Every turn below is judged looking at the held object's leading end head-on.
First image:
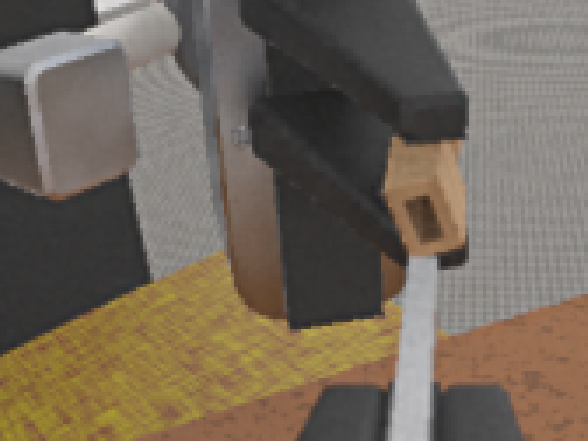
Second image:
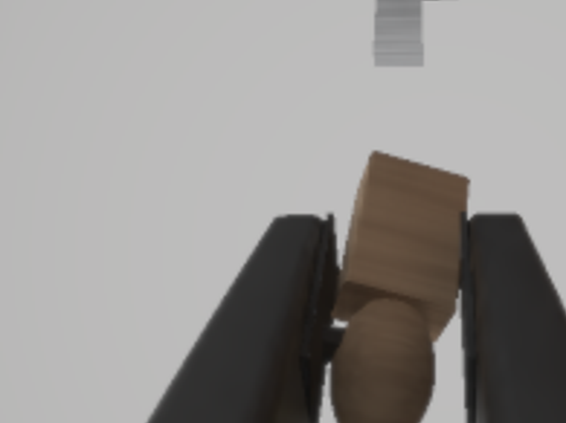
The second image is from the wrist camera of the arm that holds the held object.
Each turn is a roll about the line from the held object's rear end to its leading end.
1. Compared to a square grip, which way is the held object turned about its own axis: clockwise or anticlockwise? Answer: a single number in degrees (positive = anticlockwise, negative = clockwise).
18

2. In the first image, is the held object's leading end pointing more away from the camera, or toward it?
Toward

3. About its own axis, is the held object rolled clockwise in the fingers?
No
